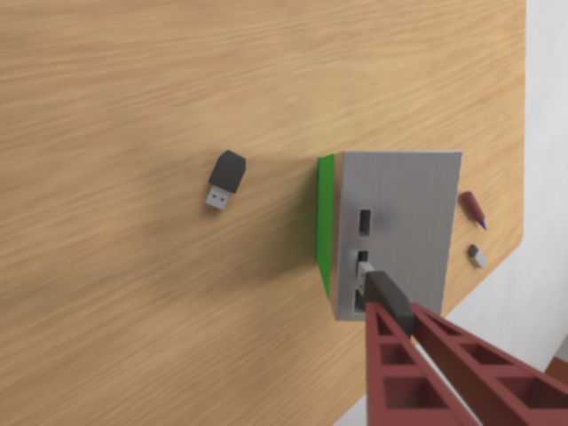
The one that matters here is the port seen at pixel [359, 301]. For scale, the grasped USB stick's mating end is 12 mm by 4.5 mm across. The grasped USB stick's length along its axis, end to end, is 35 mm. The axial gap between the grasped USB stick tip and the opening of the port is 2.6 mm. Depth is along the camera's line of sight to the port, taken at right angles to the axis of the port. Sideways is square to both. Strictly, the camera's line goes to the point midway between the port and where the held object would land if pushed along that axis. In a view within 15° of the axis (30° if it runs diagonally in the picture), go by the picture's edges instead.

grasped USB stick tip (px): [362, 274]
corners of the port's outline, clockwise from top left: [355, 288], [365, 288], [364, 313], [353, 312]
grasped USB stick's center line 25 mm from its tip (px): [387, 311]
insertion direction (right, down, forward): [0.04, -0.18, 0.98]
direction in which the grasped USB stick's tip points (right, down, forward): [-0.01, -0.25, 0.97]
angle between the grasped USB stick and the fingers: 6 deg
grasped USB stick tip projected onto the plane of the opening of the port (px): [360, 271]
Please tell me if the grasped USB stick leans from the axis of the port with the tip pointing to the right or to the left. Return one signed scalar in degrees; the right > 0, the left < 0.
0
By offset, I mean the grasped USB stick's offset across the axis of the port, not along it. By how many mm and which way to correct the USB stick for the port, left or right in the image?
7.3 mm left
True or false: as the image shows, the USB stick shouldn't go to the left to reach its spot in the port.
False
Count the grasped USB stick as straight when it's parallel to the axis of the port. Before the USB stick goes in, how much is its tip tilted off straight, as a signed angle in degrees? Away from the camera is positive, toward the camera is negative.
-5°
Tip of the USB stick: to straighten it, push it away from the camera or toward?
Away
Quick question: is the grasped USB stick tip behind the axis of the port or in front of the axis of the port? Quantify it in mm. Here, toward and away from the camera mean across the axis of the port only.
in front, 12.7 mm
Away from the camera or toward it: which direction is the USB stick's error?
Toward the camera.
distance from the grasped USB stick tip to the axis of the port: 14.6 mm
